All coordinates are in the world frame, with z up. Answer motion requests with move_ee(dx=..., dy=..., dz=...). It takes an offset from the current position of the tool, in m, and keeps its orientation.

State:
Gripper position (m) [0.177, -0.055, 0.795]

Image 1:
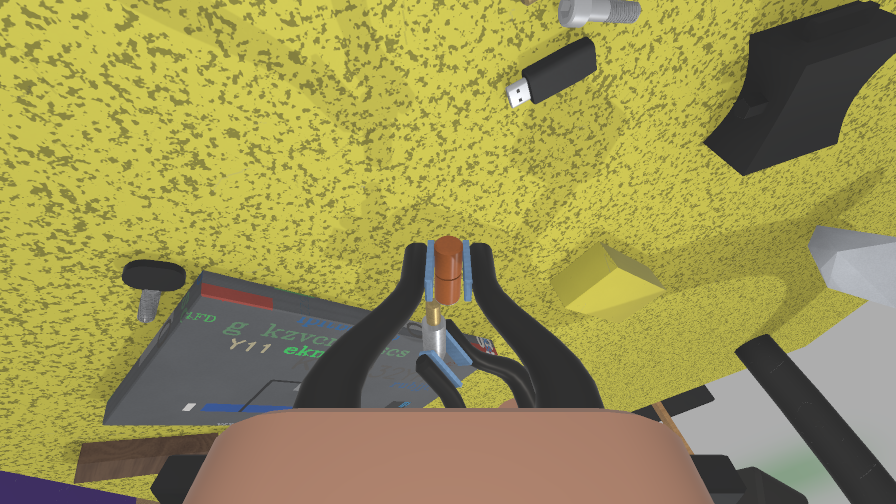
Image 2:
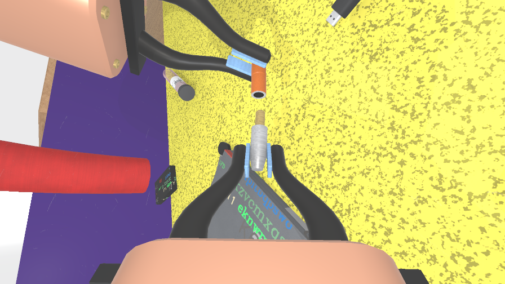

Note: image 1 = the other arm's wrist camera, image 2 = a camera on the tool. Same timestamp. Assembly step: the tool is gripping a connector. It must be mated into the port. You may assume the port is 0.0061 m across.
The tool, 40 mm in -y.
move_ee(dx=0.000, dy=-0.040, dz=0.000)
